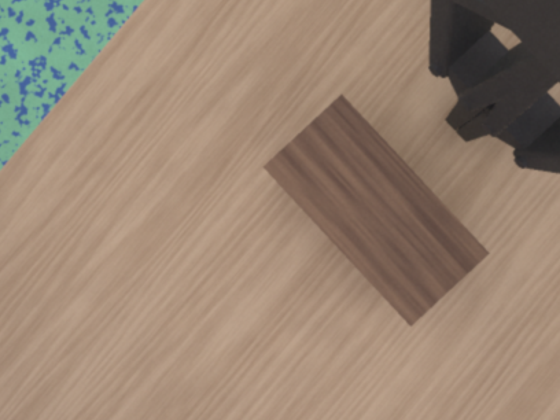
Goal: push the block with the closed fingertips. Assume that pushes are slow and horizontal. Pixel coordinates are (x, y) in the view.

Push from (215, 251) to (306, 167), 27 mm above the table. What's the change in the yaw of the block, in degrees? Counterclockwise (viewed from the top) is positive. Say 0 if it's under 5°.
-23
